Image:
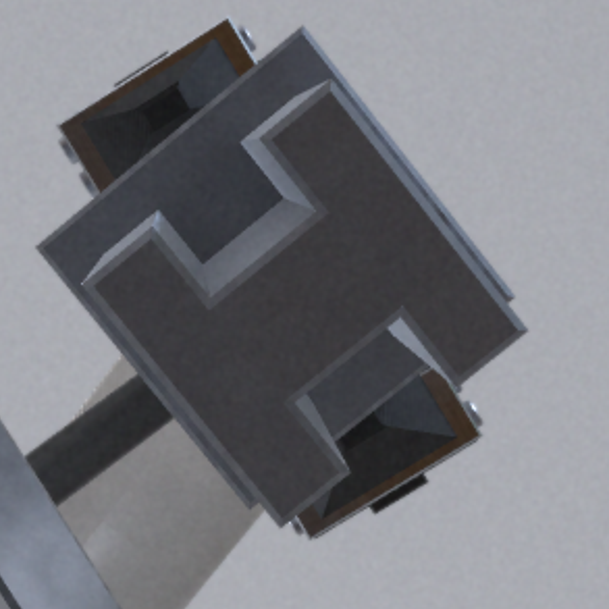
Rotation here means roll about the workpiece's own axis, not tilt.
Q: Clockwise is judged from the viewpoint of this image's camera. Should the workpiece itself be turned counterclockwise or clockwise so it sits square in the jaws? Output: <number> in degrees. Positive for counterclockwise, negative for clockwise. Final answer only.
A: -7
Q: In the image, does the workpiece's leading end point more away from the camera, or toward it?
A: Toward
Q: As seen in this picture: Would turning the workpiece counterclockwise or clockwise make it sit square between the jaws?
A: Clockwise
